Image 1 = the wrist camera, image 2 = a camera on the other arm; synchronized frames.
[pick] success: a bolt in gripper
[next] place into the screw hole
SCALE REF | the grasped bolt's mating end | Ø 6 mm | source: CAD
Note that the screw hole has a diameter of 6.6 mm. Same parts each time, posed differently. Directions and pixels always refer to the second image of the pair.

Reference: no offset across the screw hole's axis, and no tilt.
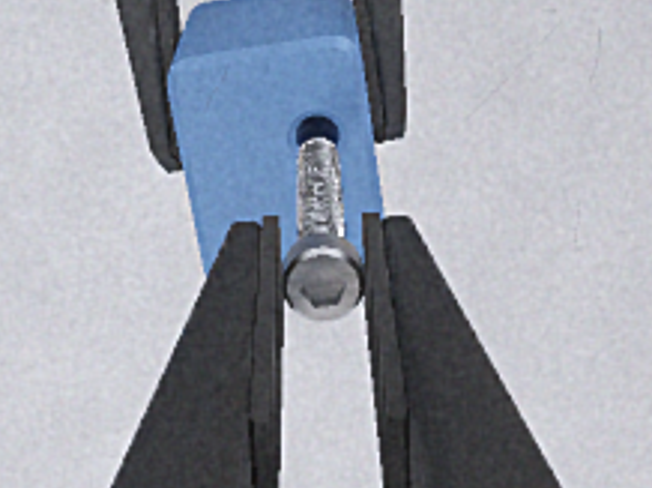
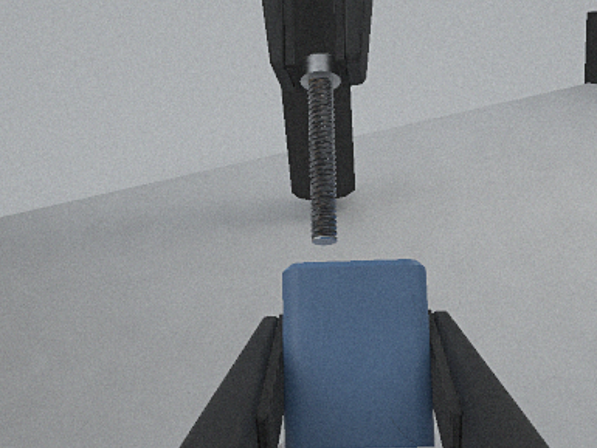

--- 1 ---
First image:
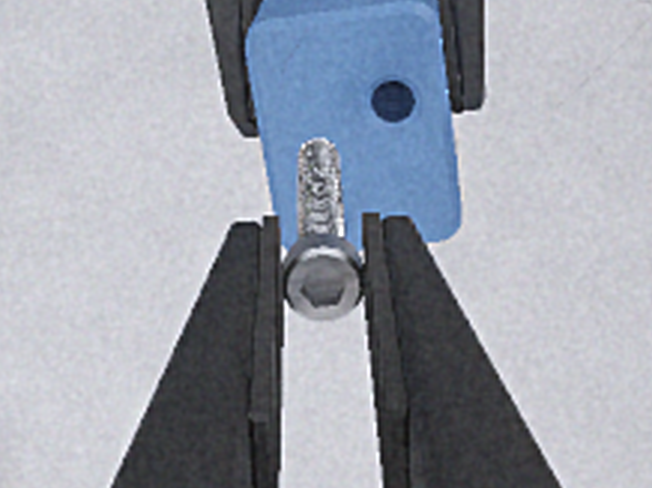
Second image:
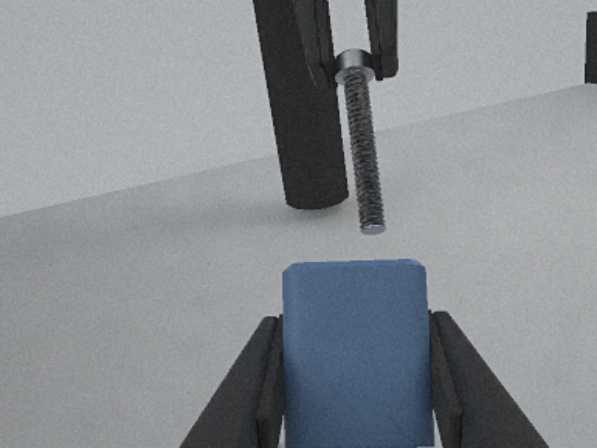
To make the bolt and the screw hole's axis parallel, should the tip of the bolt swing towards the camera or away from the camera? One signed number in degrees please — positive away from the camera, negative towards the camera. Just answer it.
0.8
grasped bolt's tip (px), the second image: (373,231)
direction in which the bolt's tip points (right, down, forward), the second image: [0.11, 0.97, -0.20]

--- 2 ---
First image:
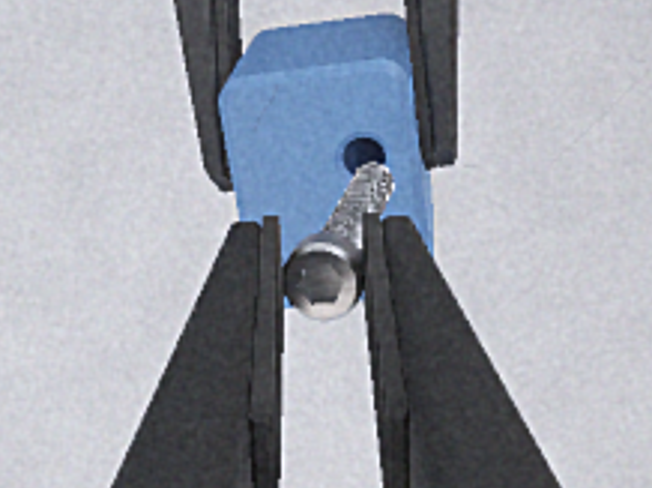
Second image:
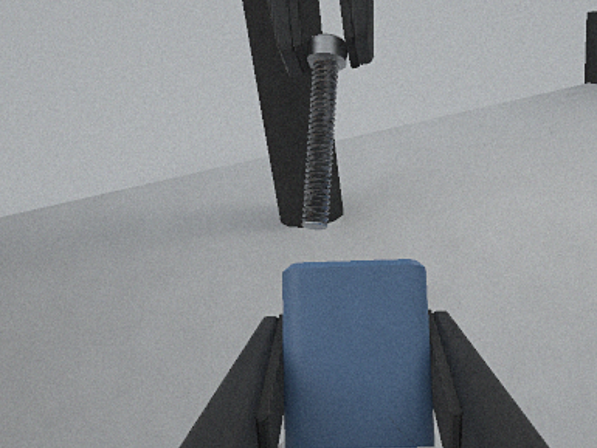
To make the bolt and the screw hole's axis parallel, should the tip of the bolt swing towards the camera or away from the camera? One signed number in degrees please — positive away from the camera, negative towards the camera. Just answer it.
-3.8
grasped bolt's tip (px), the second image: (314,226)
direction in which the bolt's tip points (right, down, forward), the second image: [-0.06, 0.99, -0.12]

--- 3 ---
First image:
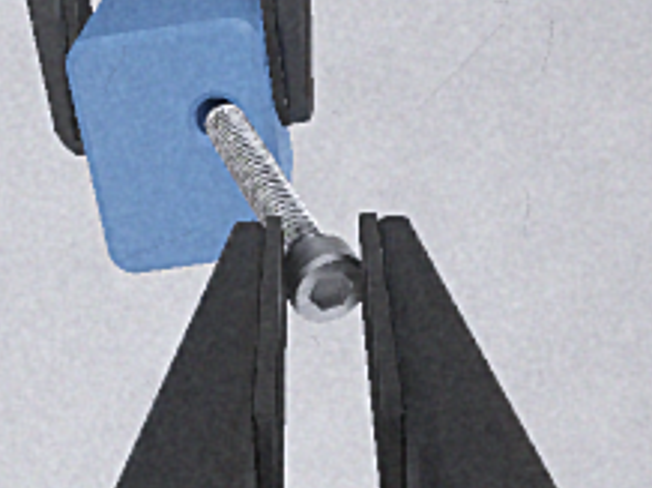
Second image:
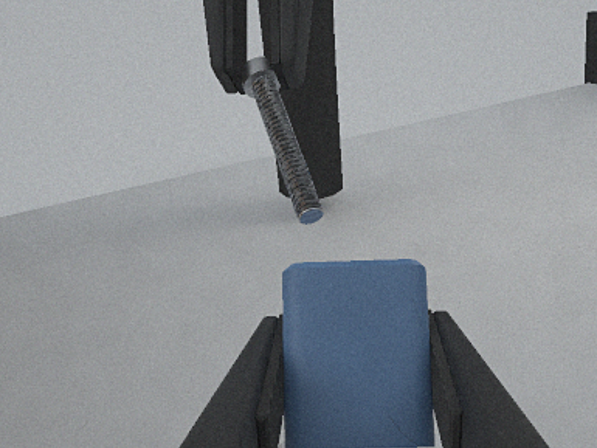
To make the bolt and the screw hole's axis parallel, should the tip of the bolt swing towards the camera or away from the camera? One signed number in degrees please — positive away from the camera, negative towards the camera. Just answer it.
13.0
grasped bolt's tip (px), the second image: (311,217)
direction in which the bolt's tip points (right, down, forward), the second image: [0.32, 0.87, -0.37]
